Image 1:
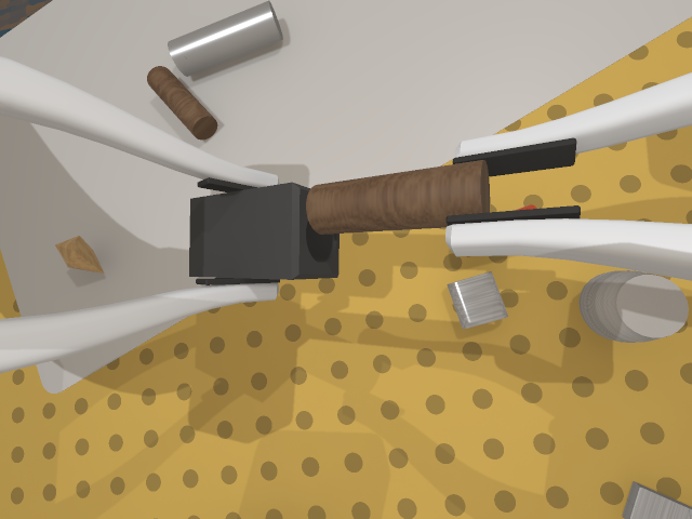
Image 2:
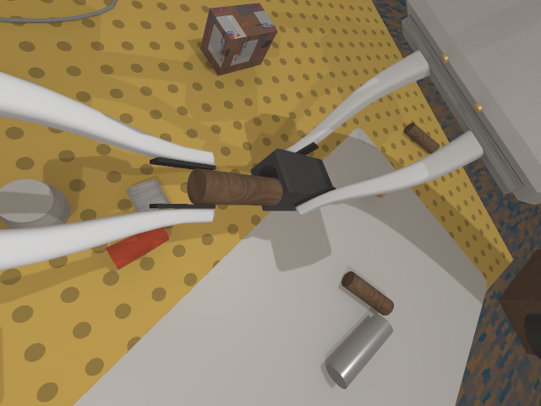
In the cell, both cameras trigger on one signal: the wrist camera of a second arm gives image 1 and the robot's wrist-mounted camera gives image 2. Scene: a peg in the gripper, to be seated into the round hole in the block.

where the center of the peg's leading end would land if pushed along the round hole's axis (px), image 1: (320, 209)
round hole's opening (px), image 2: (267, 179)
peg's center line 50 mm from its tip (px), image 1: (456, 196)
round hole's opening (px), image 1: (322, 236)
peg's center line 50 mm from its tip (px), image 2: (209, 187)
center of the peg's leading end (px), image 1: (321, 209)
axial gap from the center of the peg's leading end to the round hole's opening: 0.2 mm

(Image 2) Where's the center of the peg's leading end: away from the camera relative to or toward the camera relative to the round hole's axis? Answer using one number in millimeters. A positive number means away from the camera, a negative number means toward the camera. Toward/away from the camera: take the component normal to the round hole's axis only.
-6.3

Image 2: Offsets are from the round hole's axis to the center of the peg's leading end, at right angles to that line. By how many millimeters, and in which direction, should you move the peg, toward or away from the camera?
6.3 mm away from the camera
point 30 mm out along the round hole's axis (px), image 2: (233, 175)

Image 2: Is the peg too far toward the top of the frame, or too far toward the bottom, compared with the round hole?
Too far toward the bottom

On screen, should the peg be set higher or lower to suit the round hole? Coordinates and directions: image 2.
higher
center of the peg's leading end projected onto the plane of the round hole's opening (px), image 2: (272, 191)
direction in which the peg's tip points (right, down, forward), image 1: [-0.86, 0.01, 0.51]
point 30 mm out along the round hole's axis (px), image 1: (395, 232)
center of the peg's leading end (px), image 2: (272, 191)
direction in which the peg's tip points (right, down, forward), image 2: [0.68, 0.02, 0.73]
